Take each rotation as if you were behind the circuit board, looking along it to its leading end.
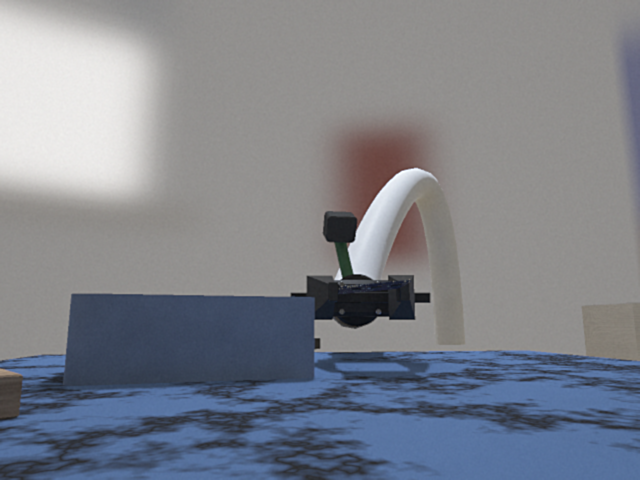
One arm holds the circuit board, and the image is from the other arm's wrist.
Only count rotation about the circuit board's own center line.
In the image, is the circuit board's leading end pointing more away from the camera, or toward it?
toward

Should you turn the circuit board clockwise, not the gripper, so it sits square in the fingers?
no

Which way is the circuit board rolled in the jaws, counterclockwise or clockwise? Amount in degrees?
clockwise, 5°
